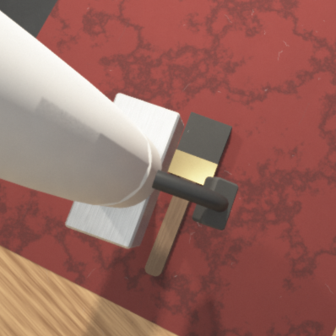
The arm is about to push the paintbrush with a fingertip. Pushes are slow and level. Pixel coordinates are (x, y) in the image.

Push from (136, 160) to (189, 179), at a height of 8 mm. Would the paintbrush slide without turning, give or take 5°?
Yes
